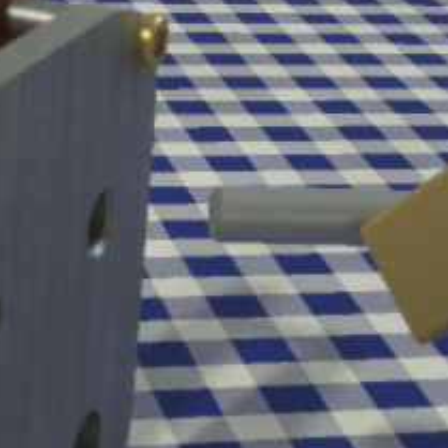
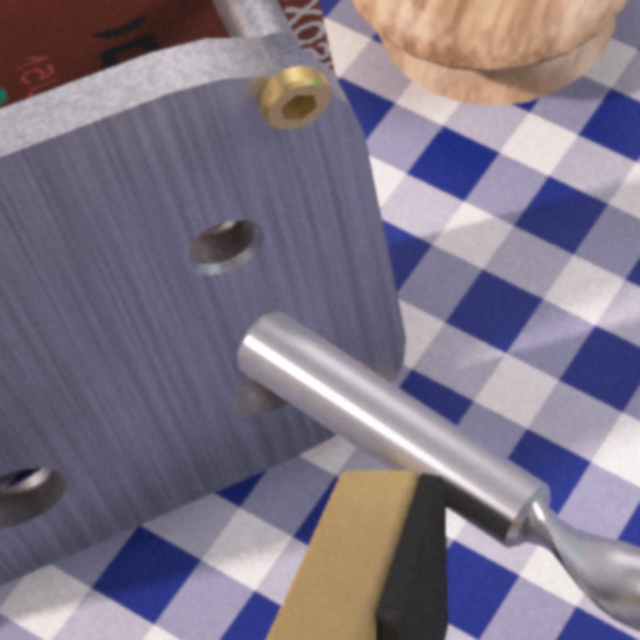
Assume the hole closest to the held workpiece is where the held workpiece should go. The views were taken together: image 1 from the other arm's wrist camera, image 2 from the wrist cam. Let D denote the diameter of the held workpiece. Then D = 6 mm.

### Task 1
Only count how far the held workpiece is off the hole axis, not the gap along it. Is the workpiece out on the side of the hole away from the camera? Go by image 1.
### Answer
No

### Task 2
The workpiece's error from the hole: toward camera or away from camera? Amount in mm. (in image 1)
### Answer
Toward camera, 2.4 mm.

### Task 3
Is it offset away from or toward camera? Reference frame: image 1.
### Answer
Toward

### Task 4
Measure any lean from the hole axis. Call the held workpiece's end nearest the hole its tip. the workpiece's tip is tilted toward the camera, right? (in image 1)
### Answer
yes

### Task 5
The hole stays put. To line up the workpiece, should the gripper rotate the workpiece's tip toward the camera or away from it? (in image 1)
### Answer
Rotate the tip 27° away from the camera.

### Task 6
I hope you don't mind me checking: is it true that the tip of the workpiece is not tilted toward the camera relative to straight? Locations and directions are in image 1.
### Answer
No

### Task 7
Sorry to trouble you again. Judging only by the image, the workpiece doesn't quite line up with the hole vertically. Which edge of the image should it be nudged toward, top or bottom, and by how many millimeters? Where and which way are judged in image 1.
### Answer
Bottom, 3.4 mm

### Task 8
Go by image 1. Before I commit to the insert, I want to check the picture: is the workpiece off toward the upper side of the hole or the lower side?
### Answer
It's off toward the upper side in the picture.

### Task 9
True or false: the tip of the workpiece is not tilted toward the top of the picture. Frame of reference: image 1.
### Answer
True

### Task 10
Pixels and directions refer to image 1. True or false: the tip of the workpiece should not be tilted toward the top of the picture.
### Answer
False
